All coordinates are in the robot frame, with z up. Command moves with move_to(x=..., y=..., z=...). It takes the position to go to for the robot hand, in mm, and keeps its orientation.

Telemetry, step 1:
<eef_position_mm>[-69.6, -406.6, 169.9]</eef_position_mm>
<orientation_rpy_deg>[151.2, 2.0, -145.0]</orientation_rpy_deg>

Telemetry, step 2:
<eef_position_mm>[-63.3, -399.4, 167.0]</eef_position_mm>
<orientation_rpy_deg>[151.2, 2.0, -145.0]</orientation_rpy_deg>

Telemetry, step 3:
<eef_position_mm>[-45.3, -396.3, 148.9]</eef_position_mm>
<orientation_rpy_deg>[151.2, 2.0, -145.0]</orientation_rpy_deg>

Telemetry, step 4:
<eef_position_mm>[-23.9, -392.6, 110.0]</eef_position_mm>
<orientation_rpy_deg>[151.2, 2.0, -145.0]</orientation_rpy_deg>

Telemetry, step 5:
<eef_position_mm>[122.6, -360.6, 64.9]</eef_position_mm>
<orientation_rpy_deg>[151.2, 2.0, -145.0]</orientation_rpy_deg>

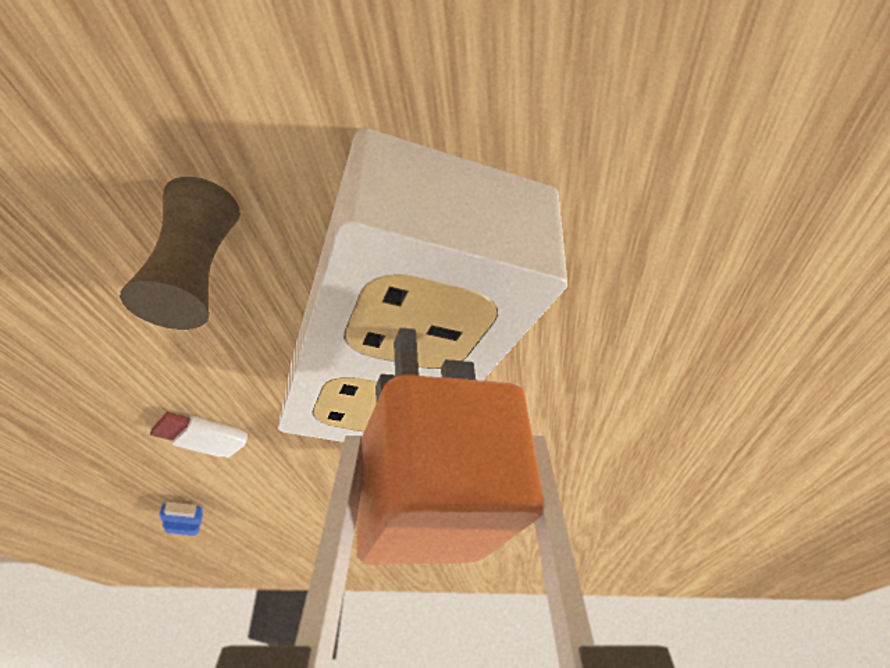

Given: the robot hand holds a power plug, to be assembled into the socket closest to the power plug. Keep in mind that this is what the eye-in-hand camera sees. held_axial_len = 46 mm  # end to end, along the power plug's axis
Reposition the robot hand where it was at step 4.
move_to(x=-23.9, y=-392.6, z=110.0)
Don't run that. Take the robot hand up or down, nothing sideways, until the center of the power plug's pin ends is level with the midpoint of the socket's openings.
move_to(x=122.6, y=-360.6, z=55.5)
